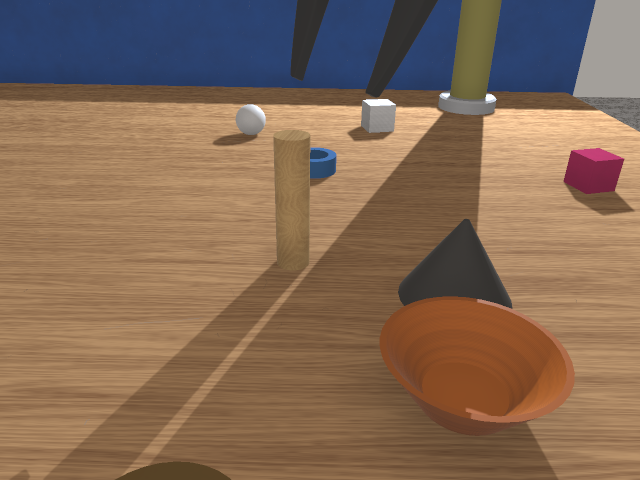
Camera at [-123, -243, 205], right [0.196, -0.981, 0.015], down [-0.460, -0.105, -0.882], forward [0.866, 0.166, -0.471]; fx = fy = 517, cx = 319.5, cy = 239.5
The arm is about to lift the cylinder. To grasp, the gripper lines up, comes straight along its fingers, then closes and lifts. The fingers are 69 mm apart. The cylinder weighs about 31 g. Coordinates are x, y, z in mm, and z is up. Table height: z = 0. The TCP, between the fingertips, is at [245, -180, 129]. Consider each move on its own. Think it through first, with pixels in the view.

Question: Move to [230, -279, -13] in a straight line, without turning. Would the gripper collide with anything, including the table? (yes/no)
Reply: Path of the gripper's tip: [331, 86] to [448, 283]
Height above the table: 129 mm to -13 mm
After 118 mm, a finger hits the cone at [457, 240].
Answer: yes

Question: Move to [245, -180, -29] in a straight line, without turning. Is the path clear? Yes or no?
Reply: Path of the gripper's tip: [331, 86] to [327, 276]
Height above the table: 129 mm to -29 mm
After 128 mm, a finger hits the table at [365, 262].
Answer: No

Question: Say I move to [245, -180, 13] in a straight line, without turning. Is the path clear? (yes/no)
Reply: Path of the gripper's tip: [331, 86] to [328, 232]
Height above the table: 129 mm to 13 mm
Nothing is in the way.
Answer: yes
